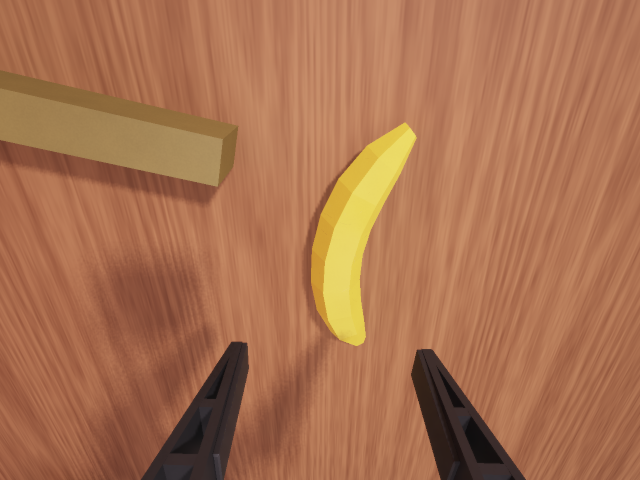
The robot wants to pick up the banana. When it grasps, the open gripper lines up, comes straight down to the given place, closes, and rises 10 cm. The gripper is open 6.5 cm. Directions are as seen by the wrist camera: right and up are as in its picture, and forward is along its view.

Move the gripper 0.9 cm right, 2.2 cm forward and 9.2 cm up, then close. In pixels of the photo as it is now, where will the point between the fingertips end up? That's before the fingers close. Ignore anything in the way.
(348, 139)

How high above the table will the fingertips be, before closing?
1.5 cm

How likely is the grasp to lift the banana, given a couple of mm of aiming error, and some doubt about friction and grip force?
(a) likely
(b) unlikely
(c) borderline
b
